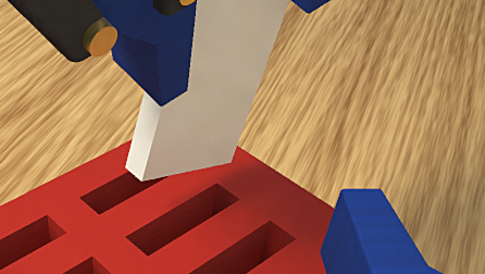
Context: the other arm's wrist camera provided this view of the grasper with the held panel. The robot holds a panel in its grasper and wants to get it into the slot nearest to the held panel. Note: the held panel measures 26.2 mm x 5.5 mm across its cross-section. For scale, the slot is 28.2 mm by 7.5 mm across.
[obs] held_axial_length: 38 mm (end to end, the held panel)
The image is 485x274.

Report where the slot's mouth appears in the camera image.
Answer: [184, 217]
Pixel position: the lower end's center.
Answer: [180, 165]
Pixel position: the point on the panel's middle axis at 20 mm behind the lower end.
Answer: [207, 77]
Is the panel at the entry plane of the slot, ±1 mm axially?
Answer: no
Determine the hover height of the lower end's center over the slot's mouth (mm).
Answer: 12
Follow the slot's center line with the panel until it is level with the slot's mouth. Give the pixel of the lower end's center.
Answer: [176, 206]
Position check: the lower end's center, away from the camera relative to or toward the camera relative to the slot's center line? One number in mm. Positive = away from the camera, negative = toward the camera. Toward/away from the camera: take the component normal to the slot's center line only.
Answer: 3
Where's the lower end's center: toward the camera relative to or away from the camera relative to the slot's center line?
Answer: away
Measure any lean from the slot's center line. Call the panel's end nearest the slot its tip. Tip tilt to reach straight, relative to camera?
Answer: 11.5° away from the camera.
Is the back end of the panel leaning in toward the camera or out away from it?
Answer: away
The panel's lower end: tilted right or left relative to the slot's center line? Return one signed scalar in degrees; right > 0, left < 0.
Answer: -10.7
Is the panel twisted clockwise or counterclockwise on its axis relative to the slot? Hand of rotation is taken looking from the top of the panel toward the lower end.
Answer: clockwise
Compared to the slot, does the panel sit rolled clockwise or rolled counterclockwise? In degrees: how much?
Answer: 3.6° clockwise
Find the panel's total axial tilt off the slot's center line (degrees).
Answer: 15.7
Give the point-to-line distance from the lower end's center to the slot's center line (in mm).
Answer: 4
